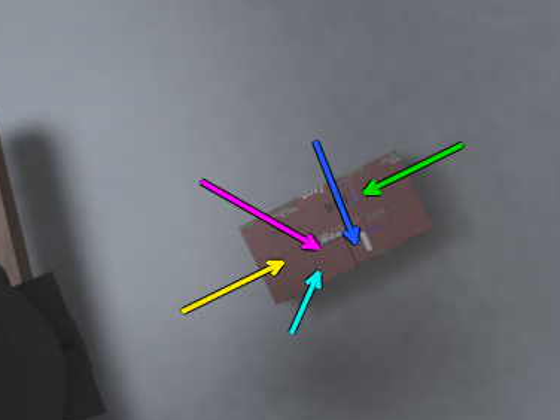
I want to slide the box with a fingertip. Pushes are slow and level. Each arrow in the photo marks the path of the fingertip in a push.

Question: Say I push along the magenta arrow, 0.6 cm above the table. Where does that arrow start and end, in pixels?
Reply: From [202, 182] to [316, 247]

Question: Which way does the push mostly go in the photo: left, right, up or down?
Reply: right

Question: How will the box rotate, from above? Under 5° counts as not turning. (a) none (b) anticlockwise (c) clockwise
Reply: b
